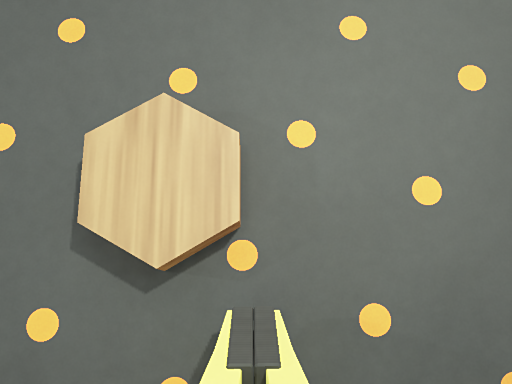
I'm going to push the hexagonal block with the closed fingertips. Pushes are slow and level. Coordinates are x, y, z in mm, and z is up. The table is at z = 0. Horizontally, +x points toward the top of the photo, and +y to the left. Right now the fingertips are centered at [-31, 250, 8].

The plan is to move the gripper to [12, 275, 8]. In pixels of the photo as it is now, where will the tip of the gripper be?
[179, 208]

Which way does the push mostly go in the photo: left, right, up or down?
up

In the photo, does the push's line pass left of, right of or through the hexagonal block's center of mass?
Through it

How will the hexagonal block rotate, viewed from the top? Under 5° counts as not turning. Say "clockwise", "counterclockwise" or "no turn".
no turn
